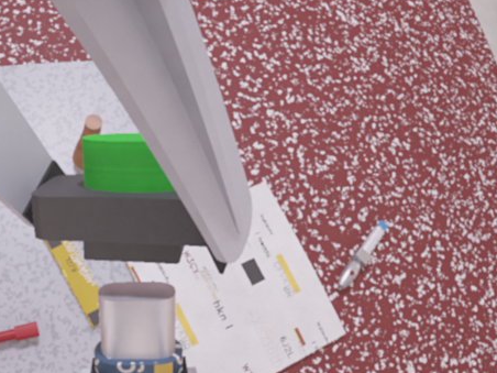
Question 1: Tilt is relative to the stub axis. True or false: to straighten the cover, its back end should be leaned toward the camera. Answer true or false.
true
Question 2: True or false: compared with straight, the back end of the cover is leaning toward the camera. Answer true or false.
false
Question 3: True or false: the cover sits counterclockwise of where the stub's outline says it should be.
False.
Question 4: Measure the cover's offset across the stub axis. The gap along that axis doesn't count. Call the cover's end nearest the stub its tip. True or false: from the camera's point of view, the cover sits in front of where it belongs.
False
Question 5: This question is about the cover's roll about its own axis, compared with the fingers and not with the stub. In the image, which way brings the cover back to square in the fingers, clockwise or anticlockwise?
clockwise
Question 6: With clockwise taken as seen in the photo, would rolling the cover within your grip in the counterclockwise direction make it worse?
Yes
